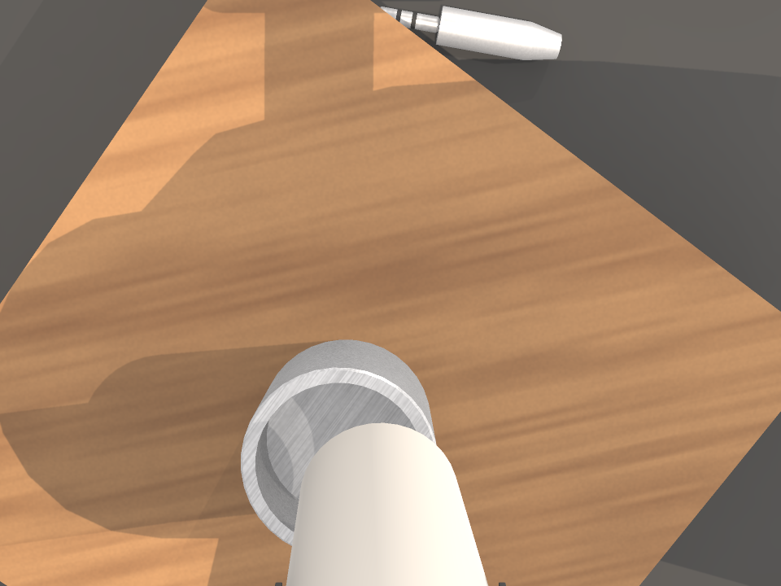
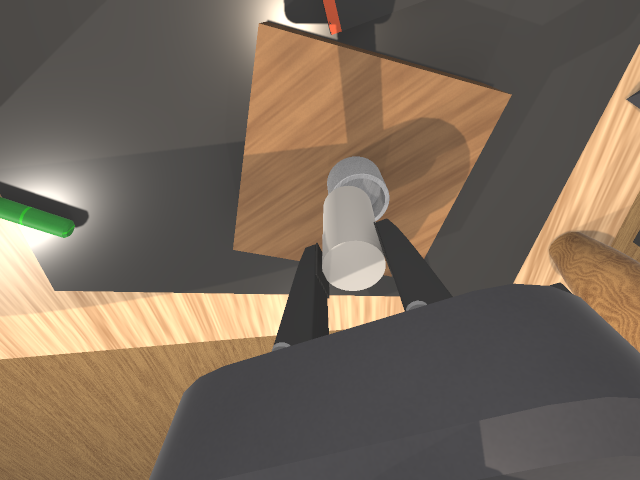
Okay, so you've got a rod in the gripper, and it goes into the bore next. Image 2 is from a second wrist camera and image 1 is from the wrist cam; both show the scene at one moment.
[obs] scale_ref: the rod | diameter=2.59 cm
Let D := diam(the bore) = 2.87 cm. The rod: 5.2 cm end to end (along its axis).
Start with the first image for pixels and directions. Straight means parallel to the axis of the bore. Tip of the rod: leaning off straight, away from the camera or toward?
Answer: Toward

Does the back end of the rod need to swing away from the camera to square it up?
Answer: No

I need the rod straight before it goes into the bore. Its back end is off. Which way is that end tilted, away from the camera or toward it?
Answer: Away from the camera.

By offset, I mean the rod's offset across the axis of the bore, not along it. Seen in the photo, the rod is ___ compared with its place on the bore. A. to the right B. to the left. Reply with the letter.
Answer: A

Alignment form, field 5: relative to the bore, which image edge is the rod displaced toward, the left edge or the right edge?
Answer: Right edge

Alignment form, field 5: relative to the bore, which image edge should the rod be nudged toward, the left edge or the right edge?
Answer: Left edge

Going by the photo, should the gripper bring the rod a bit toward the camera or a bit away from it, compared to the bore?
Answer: A bit toward the camera, 2.7 mm.

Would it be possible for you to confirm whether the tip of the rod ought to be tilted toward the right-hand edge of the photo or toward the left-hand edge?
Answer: It ought to be tilted toward the right-hand edge.
